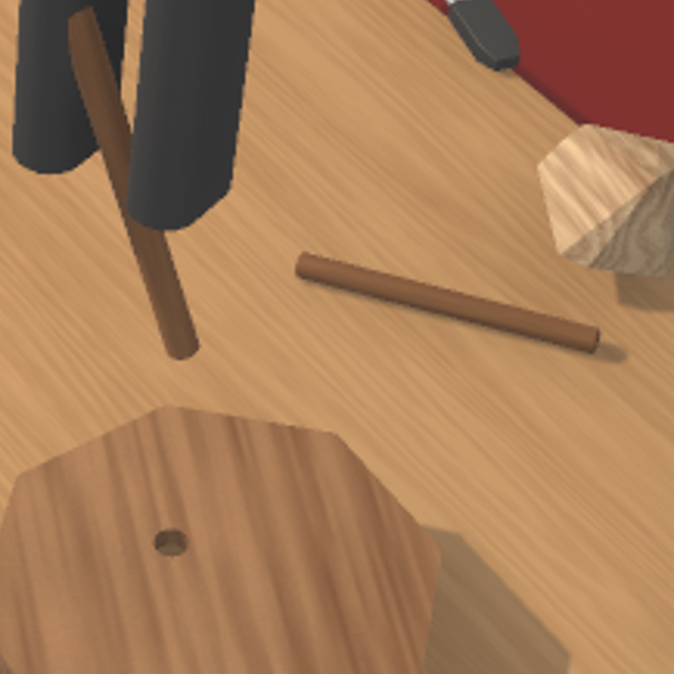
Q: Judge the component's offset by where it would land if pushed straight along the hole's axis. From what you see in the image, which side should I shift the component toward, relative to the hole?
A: The left

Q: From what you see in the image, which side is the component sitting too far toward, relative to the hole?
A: The right

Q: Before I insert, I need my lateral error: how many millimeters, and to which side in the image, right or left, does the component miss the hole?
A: 1.3 mm, right

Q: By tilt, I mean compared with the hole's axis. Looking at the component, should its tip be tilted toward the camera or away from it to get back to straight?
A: away

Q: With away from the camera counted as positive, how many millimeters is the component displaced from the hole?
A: -2.6 mm

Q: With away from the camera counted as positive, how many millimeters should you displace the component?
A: 2.6 mm

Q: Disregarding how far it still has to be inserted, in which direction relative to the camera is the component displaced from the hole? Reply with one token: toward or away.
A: toward

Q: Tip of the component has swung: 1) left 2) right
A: 2

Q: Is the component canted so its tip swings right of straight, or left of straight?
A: Right
